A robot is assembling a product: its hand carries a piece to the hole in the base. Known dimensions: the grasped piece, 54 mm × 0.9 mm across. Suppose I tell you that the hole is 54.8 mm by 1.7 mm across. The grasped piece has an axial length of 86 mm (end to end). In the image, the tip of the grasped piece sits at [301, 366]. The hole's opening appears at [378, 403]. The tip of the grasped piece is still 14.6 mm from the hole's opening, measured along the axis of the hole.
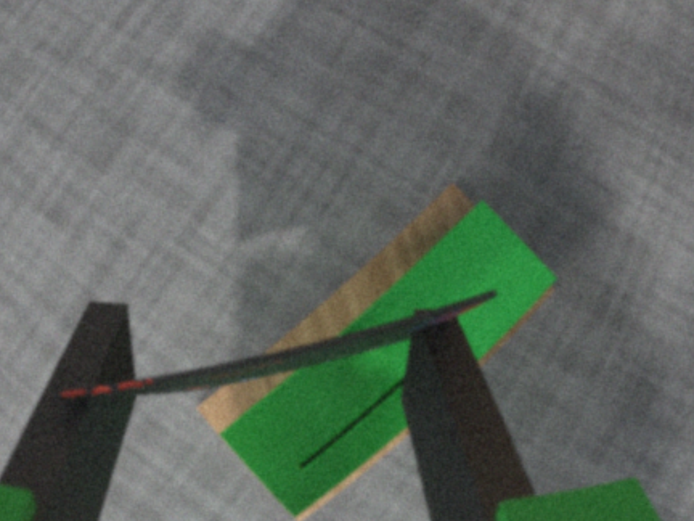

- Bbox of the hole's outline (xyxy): [300, 334, 453, 468]
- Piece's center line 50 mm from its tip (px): [289, 362]
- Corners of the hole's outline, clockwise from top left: [300, 463], [449, 334], [453, 338], [304, 468]
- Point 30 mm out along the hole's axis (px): [388, 418]
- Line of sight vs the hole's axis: 8 deg
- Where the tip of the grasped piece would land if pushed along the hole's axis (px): [304, 363]
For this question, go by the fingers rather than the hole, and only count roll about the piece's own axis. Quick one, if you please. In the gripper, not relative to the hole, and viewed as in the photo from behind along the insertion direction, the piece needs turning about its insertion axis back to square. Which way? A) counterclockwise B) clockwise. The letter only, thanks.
B
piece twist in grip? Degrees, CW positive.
-14°
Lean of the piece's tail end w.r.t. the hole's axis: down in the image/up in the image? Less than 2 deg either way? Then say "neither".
Up
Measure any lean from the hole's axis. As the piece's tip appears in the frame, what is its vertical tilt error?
Tip tilted down
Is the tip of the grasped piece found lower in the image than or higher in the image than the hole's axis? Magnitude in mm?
Higher, 11.6 mm
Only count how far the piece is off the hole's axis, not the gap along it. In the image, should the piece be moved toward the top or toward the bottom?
Bottom
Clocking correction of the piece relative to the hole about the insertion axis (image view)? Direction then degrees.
CCW 27 deg
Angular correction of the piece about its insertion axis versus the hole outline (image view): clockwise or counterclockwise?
counterclockwise
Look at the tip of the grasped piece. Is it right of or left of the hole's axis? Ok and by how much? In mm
Left, 19.8 mm
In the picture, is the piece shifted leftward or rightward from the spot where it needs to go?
It's shifted leftward.
